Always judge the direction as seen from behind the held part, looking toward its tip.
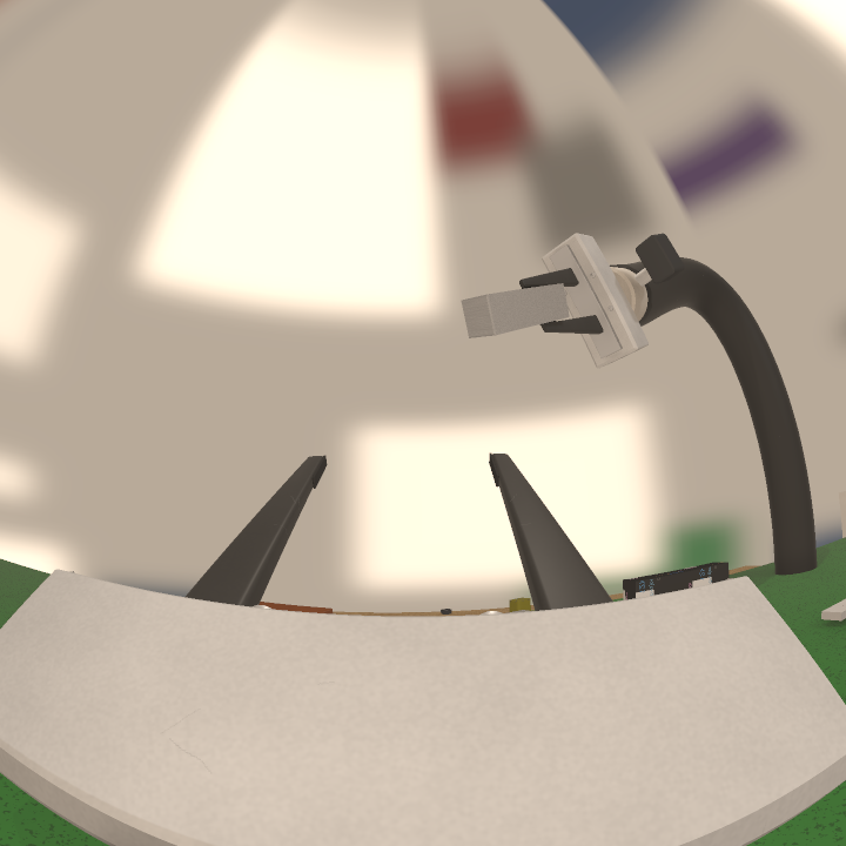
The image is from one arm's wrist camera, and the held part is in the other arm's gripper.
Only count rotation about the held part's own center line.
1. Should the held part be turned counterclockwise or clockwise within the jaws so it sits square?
clockwise
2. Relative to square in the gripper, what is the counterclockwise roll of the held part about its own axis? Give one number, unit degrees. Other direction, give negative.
+21
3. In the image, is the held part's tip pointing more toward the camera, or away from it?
toward
